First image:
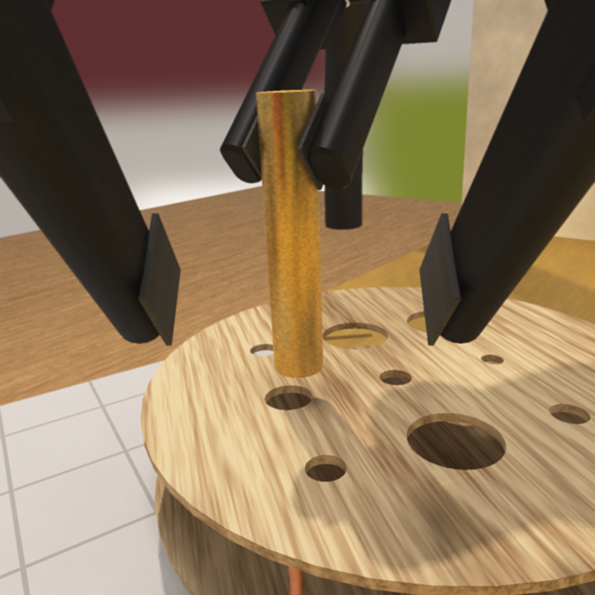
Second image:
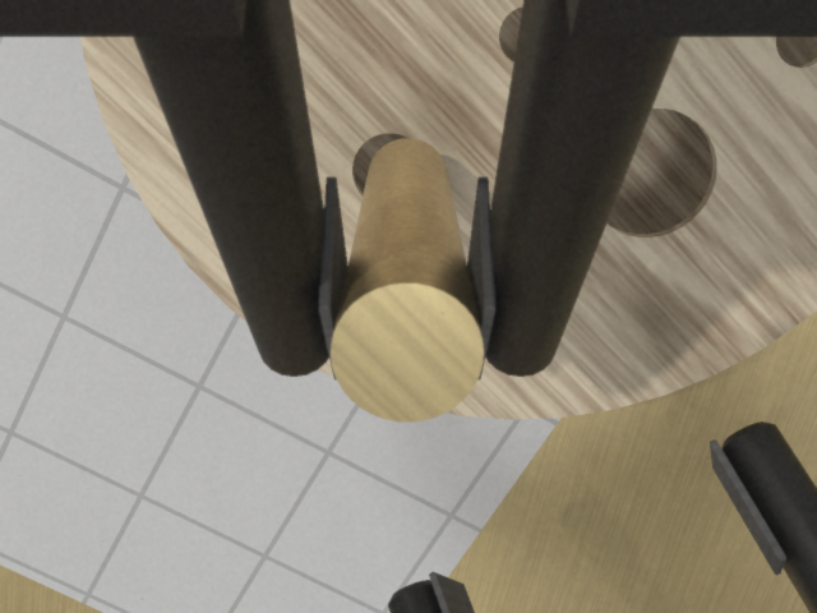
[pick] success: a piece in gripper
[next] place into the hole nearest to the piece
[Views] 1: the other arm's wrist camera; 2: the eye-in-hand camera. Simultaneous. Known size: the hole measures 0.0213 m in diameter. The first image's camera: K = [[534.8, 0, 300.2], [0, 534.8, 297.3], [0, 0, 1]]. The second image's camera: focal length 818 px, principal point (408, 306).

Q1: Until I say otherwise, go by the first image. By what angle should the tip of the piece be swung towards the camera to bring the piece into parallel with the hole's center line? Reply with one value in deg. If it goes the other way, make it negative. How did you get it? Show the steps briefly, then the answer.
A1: Tip at (298, 365)
50 mm back along its center line: (293, 254)
If it were straight, that would be at (293, 252)
The difference has a component of 1.7 px closer to the camera
At about 0.67 px/mm, that's 1.7 / 0.67 = 2.5 mm
Its tail end leans asin(2.5 / 50) = 3° that way, so its tip points farther from the camera
Answer: 3
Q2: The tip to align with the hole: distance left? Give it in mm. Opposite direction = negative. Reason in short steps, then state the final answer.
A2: Tip at (298, 365), hole at (288, 397)
Gap along the axis ≈ 16.5 mm
Pushed straight in, it lands at (300, 398)
Its miss has a component of 11.8 px right
Scale that way ≈ 2.27 px/mm
Offset = 11.8 / 2.27 = 5.2 mm
Answer: 5.2
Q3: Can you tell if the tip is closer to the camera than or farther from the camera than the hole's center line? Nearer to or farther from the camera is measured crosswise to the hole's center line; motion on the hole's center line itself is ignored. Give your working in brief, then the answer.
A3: Tip at (298, 365), hole at (288, 397)
Gap along the axis ≈ 16.5 mm
Pushed straight in, it lands at (300, 398)
Its miss has a component of 2.3 px closer to the camera
Scale that way ≈ 1.17 px/mm
Offset = 2.3 / 1.17 = 2.0 mm
Answer: closer
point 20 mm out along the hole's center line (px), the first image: (286, 356)
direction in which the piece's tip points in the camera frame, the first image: [0.04, 0.92, 0.39]
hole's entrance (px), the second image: (390, 171)
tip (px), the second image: (407, 178)
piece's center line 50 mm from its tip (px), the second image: (407, 232)
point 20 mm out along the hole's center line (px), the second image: (386, 184)
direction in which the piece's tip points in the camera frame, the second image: [0.00, -0.37, 0.93]
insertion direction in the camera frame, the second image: [0.03, -0.33, 0.94]
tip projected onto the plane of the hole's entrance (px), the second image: (409, 167)
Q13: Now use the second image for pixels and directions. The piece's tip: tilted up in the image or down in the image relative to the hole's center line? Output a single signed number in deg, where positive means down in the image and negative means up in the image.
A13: -2
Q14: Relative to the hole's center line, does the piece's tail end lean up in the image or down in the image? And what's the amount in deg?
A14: down, 2°
